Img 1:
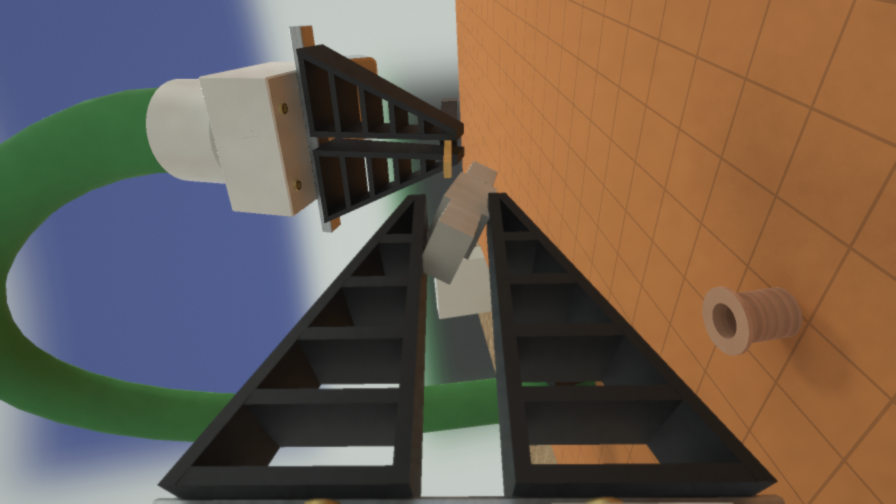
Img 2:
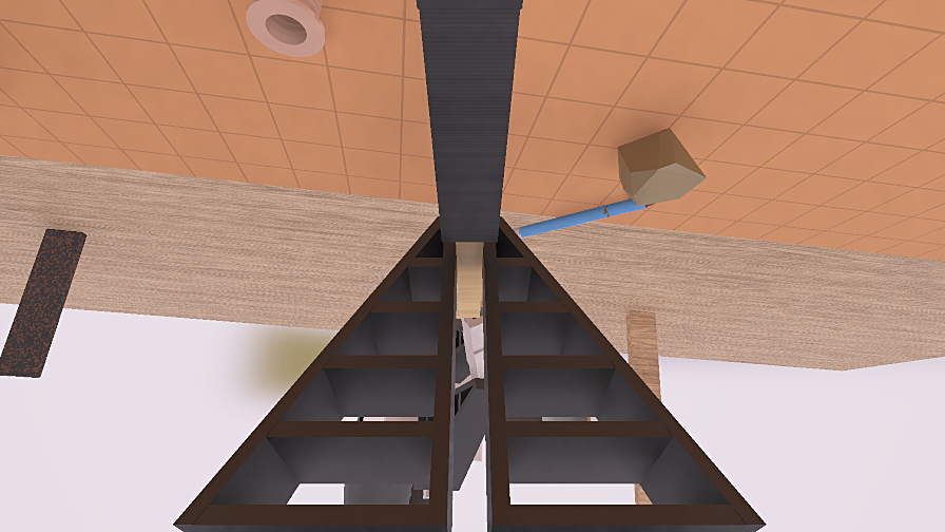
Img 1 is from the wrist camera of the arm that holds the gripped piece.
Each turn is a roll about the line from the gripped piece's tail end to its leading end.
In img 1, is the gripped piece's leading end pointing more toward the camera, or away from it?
away

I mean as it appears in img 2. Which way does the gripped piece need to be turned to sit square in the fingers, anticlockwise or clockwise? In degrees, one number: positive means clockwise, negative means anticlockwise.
24.9
